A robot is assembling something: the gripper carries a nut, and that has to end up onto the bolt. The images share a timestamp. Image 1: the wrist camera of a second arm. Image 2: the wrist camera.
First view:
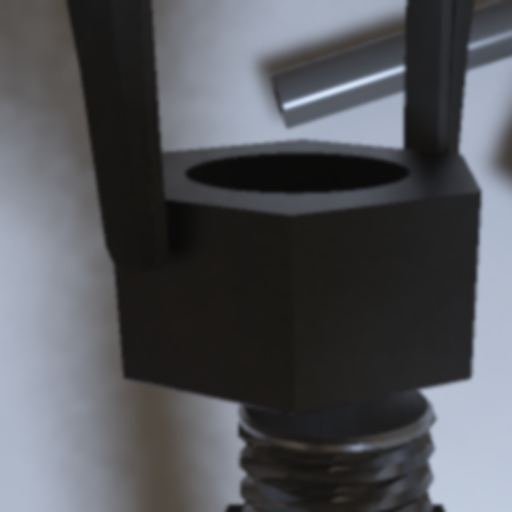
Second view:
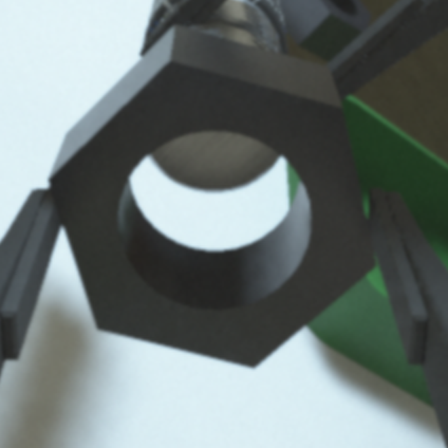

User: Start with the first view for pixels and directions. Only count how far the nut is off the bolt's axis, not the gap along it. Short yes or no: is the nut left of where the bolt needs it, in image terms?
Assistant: Yes

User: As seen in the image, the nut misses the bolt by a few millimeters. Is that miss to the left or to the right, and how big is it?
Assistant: To the left, 4.2 mm

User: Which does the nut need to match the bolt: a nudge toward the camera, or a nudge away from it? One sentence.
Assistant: It needs a nudge toward the camera.

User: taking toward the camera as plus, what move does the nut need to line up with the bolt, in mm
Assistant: +4.0 mm

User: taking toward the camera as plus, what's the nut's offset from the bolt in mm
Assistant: -4.0 mm
